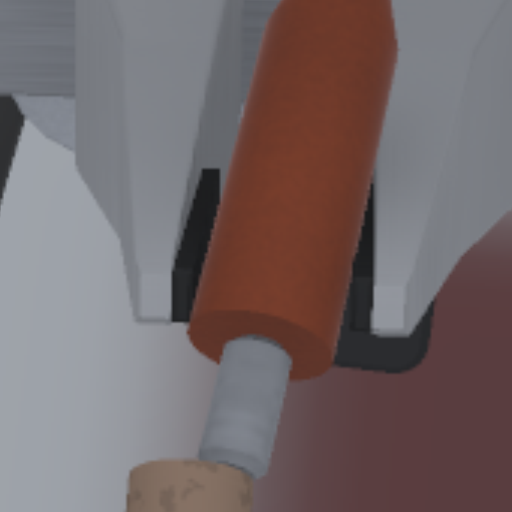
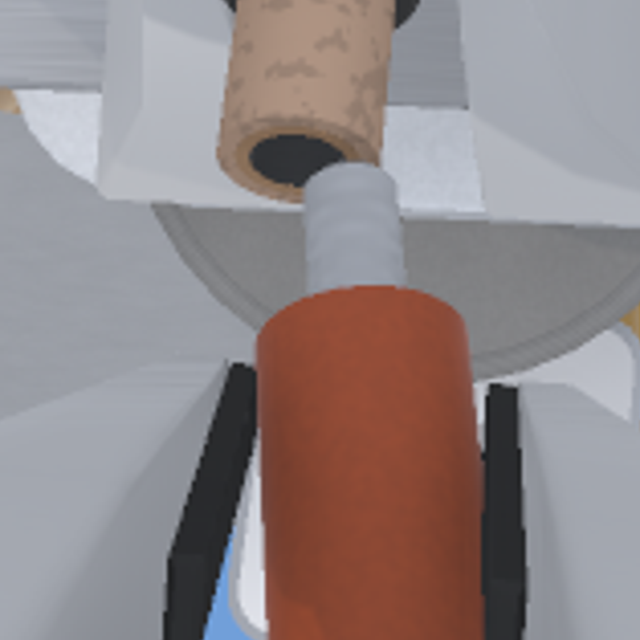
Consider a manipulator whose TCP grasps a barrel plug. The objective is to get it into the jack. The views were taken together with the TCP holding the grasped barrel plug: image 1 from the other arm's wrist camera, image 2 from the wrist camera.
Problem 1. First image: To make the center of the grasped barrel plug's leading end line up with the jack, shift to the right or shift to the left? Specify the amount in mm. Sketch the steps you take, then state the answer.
Tip at (230, 472), jack at (191, 480)
Gap along the axis ≈ 0.5 mm
Pushed straight in, it lands at (229, 478)
Its miss has a component of 38.4 px to the right
Scale that way ≈ 13.02 px/mm
Offset = 38.4 / 13.02 = 2.9 mm
=> 2.9 mm left
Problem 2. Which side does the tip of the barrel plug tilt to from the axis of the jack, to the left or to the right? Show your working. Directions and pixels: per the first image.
Tip at (230, 472)
30 mm back along its center line: (306, 147)
If it were straight, that would be at (254, 131)
The difference has a component of 53.7 px to the right
At about 11.91 px/mm, that's 53.7 / 11.91 = 4.5 mm
Its rear end leans asin(4.5 / 30) = 9° that way, so its tip points to the left
=> left
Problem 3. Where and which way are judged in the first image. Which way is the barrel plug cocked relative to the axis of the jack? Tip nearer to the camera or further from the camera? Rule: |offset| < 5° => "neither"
neither
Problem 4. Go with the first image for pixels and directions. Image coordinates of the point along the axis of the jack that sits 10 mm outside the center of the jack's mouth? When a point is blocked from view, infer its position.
(200, 359)
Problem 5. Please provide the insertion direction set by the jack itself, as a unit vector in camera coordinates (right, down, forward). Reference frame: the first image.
[-0.07, 0.89, -0.44]
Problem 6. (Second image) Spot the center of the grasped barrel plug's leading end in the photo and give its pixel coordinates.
(349, 179)
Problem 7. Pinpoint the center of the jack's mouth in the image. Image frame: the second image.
(298, 160)
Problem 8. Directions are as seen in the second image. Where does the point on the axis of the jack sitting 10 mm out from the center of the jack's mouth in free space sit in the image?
(280, 314)
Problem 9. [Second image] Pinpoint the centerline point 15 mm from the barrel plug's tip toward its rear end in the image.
(366, 408)
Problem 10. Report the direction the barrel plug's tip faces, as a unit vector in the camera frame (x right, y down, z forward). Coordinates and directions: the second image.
[-0.08, -0.71, 0.70]
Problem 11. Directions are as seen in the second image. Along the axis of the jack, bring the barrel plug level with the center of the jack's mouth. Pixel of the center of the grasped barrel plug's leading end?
(349, 172)
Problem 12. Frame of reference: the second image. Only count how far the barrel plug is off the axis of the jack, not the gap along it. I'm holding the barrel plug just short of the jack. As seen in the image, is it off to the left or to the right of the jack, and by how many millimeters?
To the right, 3.0 mm
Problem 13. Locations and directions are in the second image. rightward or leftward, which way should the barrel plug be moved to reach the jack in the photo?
leftward
